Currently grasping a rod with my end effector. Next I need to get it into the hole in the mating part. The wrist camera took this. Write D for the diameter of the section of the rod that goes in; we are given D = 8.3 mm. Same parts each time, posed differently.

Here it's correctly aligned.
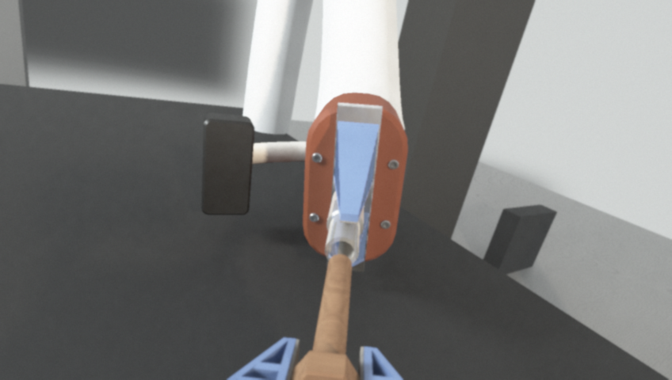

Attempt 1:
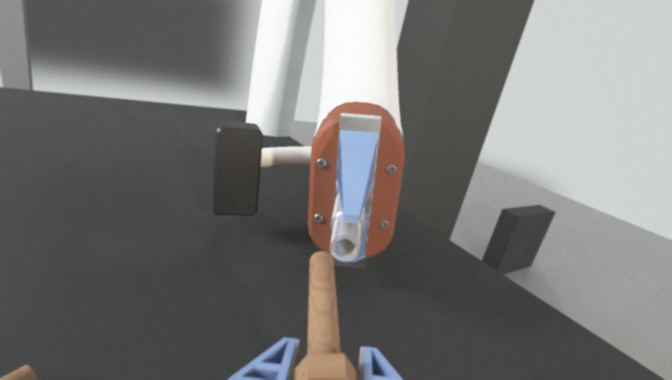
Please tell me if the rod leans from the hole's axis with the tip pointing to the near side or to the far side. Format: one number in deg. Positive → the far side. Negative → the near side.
-0.6
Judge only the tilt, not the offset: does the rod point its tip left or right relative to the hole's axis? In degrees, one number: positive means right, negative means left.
-7.8
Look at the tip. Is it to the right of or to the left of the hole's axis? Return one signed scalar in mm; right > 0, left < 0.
-8.0
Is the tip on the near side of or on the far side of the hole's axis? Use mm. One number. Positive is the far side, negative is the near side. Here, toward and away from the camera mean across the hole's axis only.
-7.7
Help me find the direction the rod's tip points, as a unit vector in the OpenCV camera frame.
[-0.05, -0.40, 0.92]

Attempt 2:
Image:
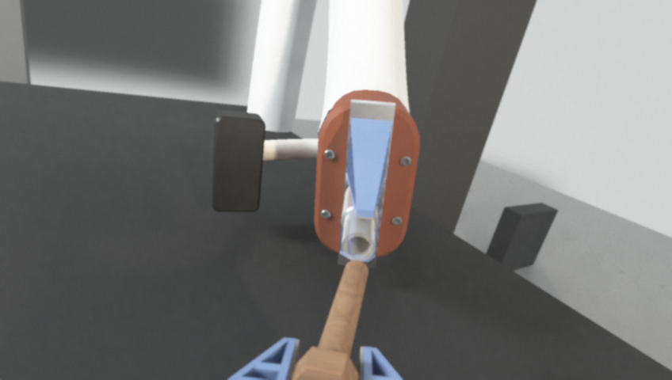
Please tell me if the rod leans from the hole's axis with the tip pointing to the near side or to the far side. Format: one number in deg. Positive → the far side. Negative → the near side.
3.1
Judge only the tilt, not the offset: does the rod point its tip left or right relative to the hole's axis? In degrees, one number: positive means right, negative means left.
6.8
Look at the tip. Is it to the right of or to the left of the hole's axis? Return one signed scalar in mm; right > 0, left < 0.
-0.1
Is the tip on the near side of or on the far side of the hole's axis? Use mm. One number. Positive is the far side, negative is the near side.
3.1
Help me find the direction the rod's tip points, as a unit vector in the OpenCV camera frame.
[0.20, -0.32, 0.93]
